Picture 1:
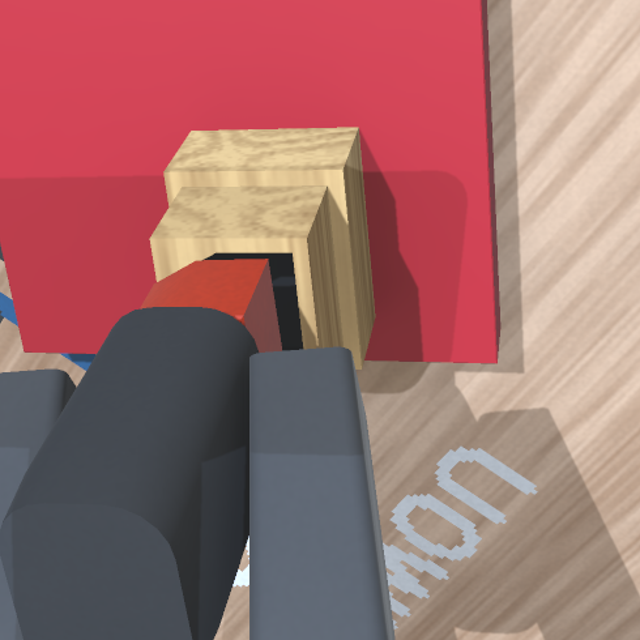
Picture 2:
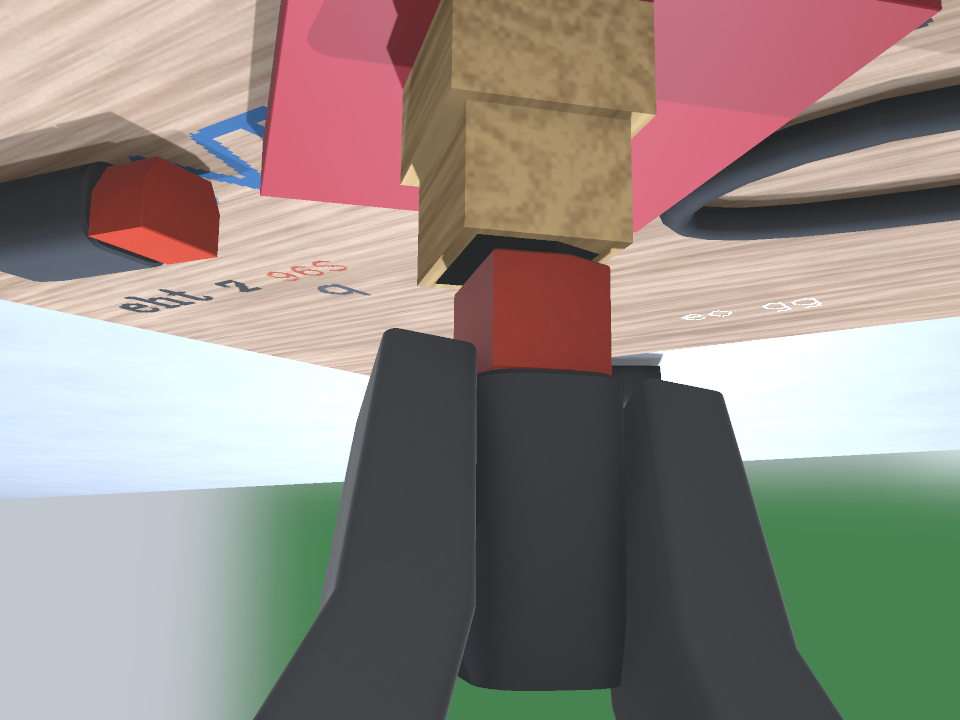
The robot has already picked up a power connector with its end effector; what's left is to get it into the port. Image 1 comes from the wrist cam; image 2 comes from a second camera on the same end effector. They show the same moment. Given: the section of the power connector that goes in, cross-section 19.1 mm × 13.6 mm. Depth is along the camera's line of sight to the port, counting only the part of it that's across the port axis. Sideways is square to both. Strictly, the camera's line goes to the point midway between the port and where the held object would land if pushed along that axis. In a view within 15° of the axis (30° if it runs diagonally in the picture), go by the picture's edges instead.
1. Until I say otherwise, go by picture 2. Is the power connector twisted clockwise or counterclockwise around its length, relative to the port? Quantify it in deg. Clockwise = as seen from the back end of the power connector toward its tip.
2° counterclockwise

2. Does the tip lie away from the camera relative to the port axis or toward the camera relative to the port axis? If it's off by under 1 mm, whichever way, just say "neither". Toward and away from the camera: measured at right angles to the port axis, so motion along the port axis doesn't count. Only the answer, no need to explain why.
neither

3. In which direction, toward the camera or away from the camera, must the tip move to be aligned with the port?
toward

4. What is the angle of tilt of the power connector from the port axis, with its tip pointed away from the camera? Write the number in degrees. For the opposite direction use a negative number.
0
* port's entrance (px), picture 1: (239, 330)
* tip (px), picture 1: (221, 333)
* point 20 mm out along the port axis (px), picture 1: (193, 437)
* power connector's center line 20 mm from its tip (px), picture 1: (173, 441)
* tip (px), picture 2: (531, 276)
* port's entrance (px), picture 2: (516, 266)
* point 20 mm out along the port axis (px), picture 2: (515, 445)
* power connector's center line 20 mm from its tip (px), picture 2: (531, 455)
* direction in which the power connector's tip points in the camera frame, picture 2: [0.01, -0.98, 0.19]
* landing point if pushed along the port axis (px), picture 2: (531, 267)
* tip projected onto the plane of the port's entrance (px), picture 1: (224, 329)

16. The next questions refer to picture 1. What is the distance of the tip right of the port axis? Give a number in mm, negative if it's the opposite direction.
-2

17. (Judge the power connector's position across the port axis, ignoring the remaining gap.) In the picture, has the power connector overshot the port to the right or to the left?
It has overshot to the left.

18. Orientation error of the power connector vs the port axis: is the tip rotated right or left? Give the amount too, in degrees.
0°
